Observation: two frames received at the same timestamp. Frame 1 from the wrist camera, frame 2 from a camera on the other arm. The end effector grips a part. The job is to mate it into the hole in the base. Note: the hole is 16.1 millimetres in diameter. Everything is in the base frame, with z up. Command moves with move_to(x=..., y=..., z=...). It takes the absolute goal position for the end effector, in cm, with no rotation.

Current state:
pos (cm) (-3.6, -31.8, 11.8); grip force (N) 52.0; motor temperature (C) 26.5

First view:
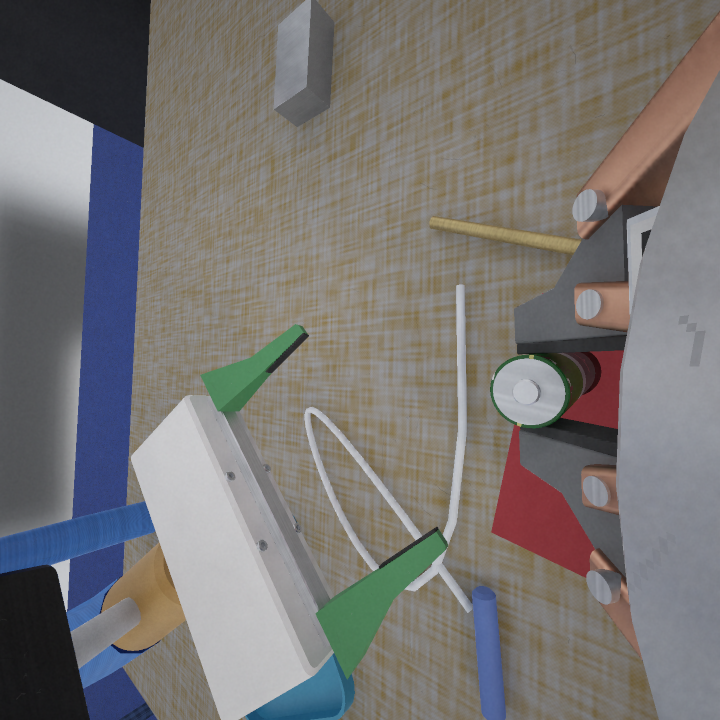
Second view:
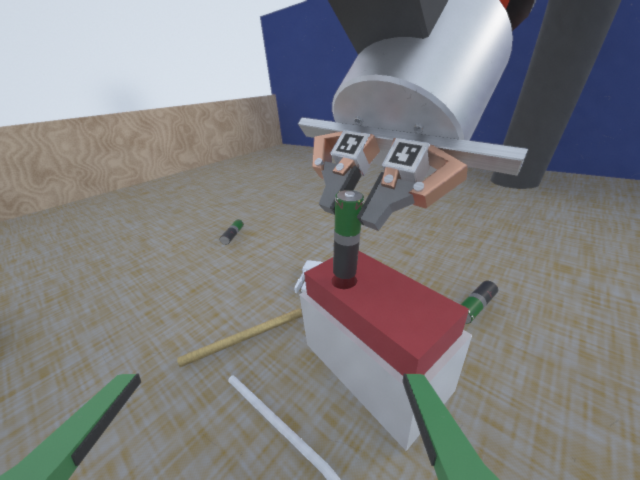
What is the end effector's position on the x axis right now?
-3.6
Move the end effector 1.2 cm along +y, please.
move_to(x=-3.6, y=-30.6, z=11.8)
